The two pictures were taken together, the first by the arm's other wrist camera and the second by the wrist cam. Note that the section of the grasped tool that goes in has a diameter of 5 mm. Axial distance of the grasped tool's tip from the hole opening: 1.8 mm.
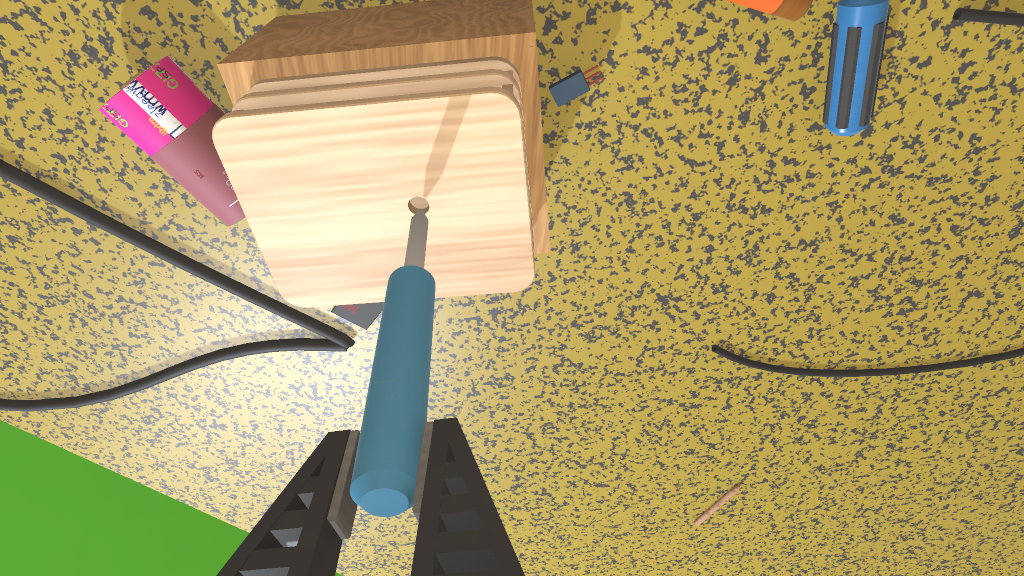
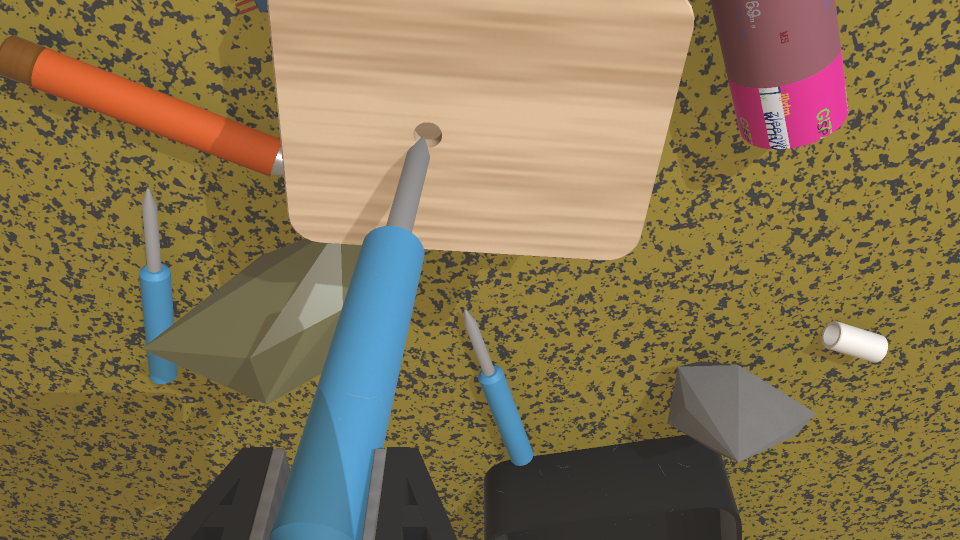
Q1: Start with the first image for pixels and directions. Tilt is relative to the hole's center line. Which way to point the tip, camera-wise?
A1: Toward the camera.
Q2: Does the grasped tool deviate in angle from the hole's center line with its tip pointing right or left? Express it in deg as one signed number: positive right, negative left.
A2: -3
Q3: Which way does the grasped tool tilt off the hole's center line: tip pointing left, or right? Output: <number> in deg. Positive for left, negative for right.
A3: 3
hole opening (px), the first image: [418, 206]
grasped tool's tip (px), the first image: [421, 209]
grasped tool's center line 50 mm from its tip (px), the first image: [408, 311]
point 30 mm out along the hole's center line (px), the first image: [404, 264]
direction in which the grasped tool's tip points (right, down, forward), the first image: [-0.07, -0.57, 0.82]
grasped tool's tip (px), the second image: [423, 137]
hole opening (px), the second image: [427, 135]
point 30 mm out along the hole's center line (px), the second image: [419, 210]
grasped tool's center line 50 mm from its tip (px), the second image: [383, 289]
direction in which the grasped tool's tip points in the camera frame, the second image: [0.08, -0.65, 0.76]
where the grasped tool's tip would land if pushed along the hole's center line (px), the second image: [423, 133]
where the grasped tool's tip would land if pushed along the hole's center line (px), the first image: [421, 206]
